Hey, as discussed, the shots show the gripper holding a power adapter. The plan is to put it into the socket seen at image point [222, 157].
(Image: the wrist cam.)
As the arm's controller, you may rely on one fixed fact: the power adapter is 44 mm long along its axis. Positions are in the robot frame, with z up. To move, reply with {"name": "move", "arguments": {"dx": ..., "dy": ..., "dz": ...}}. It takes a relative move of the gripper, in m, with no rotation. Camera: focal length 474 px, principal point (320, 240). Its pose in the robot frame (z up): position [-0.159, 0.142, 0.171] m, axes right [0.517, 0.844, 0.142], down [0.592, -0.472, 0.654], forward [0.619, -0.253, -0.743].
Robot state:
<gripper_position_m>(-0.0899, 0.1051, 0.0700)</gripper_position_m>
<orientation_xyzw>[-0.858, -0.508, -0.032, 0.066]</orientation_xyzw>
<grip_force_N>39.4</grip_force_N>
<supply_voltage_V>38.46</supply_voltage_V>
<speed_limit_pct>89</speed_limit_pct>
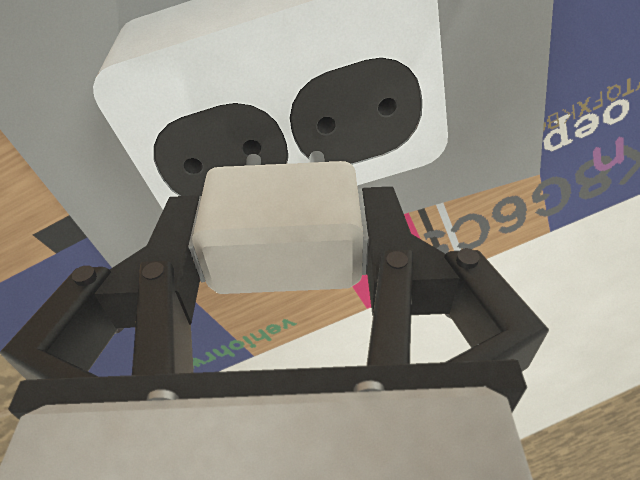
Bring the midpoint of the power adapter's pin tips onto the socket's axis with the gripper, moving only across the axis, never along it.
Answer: {"name": "move", "arguments": {"dx": -0.0091, "dy": -0.0167, "dz": 0.0000}}
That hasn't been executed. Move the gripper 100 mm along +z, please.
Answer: {"name": "move", "arguments": {"dx": 0.0000, "dy": 0.0000, "dz": 0.1000}}
